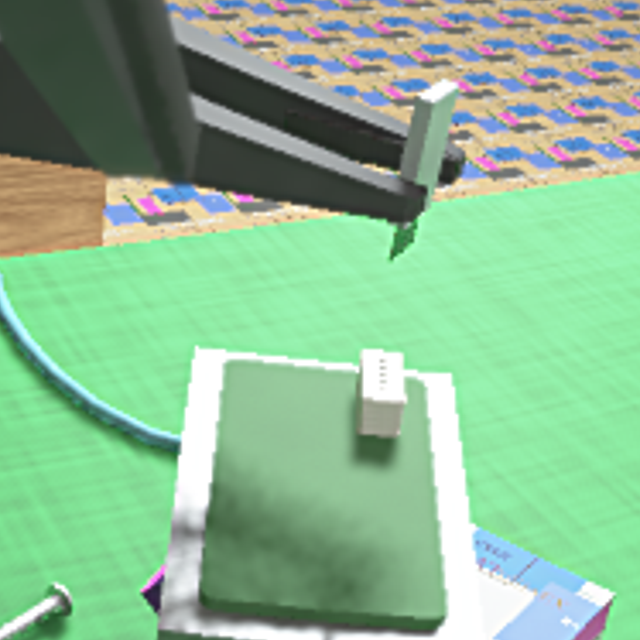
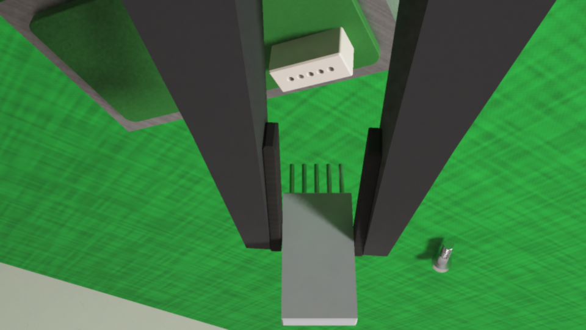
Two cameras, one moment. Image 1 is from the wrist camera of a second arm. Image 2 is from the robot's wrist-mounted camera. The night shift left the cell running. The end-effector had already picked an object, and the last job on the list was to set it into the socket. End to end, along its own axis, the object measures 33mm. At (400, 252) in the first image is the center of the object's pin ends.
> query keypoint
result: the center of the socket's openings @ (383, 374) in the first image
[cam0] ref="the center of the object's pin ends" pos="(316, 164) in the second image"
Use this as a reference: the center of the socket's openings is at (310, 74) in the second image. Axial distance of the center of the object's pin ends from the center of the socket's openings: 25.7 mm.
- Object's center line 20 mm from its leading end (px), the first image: (423, 156)
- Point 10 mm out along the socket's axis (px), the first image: (390, 331)
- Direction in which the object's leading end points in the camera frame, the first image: [-0.21, 0.94, 0.25]
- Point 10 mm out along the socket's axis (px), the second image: (307, 108)
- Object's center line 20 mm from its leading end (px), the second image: (318, 254)
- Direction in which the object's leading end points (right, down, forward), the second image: [0.00, -0.86, 0.50]
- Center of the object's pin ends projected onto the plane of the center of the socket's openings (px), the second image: (323, 71)
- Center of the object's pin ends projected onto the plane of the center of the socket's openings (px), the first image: (382, 365)
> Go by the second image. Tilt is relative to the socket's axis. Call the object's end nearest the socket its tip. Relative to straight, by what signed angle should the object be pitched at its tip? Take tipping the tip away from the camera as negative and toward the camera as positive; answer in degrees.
-2°
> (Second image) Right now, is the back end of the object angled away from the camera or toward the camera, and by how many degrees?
Away from the camera, 2 degrees
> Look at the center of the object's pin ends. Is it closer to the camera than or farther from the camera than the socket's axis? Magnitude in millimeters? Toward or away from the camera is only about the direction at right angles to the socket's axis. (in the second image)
2 mm closer
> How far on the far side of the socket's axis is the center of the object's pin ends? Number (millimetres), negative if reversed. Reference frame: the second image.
-2
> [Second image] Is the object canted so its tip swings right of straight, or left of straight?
Left
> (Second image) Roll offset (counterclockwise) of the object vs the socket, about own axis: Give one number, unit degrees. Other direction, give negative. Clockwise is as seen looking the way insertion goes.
-25
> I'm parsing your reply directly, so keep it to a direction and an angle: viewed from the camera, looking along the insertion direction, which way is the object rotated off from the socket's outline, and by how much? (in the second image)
clockwise 25°
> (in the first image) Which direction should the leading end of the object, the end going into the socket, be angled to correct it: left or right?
right
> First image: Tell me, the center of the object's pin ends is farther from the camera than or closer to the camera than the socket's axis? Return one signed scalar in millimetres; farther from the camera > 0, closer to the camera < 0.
3
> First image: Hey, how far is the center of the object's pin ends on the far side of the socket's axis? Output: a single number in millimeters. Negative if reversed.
3
